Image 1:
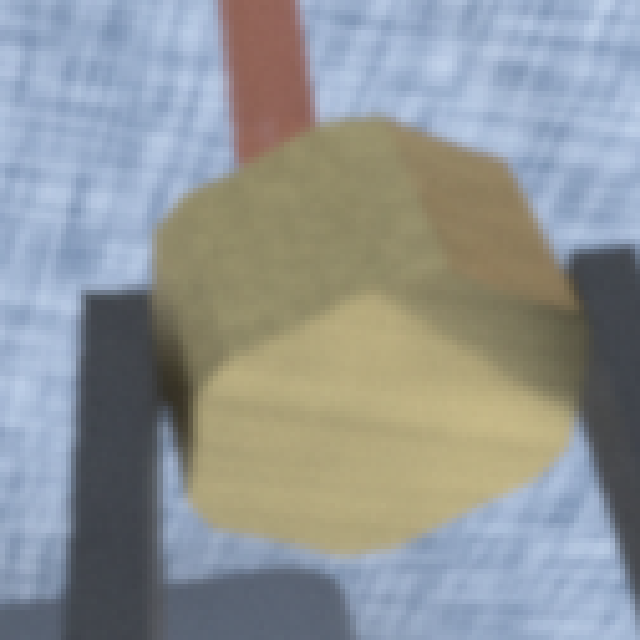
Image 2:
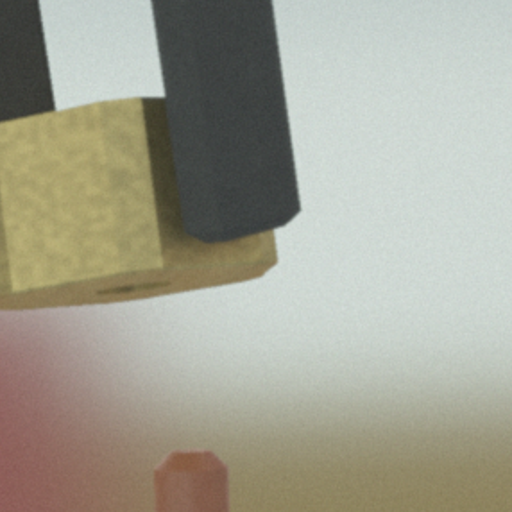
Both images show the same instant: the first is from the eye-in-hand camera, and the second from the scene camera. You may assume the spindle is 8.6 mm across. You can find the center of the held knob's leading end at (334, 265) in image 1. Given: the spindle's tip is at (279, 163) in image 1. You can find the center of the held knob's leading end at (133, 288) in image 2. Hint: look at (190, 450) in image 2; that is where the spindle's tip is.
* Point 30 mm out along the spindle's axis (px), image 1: (311, 407)
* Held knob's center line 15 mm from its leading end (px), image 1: (381, 393)
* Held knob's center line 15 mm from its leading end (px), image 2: (116, 158)
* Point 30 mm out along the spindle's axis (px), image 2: (182, 187)
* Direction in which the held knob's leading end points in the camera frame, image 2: [0.13, 0.99, -0.07]
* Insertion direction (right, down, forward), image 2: [0.03, 1.00, 0.03]
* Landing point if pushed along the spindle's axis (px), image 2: (138, 452)
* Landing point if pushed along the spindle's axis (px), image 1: (311, 120)
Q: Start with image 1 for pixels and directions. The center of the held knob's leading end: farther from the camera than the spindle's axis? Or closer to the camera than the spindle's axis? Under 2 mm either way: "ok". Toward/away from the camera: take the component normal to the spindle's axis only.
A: Closer
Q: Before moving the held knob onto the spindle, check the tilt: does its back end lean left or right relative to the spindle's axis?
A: Right
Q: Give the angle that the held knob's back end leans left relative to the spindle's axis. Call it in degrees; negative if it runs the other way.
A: -8
